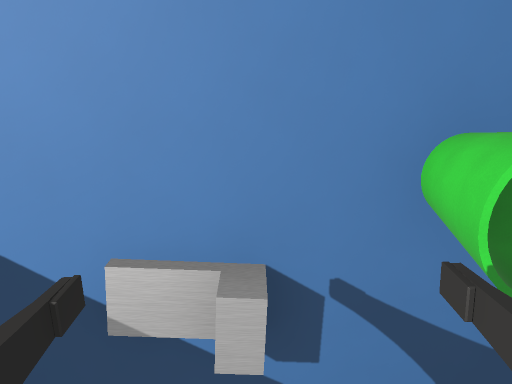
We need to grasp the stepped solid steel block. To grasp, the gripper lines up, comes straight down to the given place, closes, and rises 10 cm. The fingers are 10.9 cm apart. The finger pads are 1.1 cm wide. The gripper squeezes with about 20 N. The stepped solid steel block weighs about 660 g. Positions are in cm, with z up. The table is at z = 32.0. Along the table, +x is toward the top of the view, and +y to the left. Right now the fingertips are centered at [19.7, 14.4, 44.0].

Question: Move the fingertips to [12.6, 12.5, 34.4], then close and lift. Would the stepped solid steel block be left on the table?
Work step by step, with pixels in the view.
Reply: Open fingertips: [195, 324] and [389, 317]
Their height above the table: 2.4 cm
Way in: clear.
The fingers overlap it by 1.9 cm from their tips.
Width at the pads: 2.5 cm
Once gripped, the pads press on it head-on.
Weight: about 660 g
Center of mass: [208, 308], 2.0 cm horizontally from the middle of where it's gripped
The pads can hold that.
Answer: No
